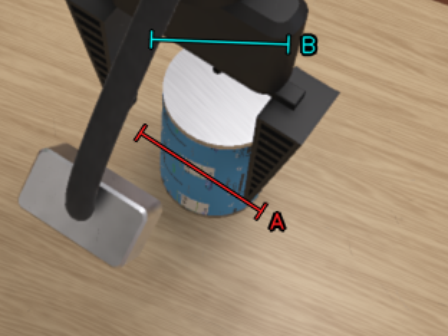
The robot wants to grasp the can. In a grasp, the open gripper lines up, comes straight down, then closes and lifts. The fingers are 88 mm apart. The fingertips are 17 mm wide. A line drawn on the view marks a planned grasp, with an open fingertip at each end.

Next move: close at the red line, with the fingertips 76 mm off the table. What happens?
It slips out as the fingers close.
